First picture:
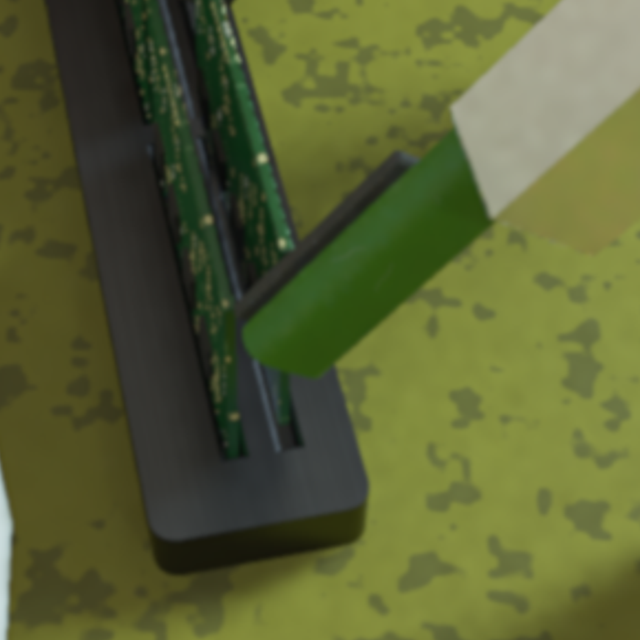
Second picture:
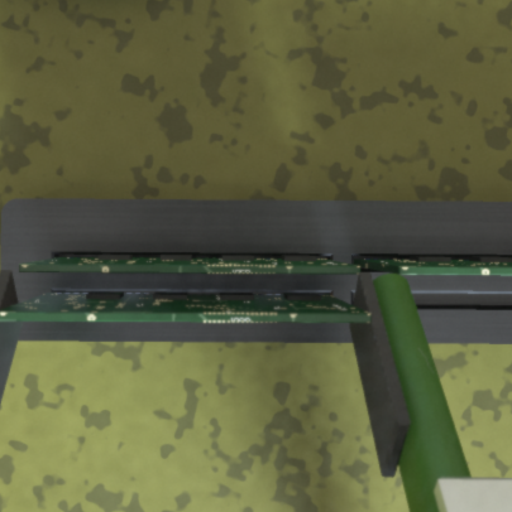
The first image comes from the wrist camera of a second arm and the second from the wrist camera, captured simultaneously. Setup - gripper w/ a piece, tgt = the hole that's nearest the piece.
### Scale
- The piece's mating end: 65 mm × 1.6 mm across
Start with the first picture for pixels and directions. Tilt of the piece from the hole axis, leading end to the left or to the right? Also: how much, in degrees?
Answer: 0 degrees
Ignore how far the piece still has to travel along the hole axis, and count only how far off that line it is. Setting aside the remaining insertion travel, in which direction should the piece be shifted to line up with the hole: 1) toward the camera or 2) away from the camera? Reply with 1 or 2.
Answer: 2
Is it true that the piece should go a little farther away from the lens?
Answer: Yes
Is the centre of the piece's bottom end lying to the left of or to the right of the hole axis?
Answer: Left
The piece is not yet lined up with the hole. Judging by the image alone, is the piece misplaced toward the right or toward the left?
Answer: Toward the left
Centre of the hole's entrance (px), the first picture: (247, 281)
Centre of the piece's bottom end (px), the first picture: (241, 262)
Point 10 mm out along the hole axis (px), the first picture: (246, 243)
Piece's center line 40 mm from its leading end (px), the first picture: (238, 92)
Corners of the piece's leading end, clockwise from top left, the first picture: (201, 125), (210, 123), (287, 418), (277, 419)
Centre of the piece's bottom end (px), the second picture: (188, 296)
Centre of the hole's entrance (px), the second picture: (191, 298)
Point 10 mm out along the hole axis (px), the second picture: (191, 302)
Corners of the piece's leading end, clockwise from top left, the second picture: (53, 292), (323, 293), (323, 300), (53, 299)
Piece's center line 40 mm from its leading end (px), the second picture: (184, 315)
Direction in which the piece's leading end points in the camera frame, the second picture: [0.00, -0.01, 1.00]
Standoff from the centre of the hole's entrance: 6.3 mm
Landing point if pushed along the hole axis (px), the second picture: (188, 294)
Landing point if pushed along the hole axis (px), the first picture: (241, 285)
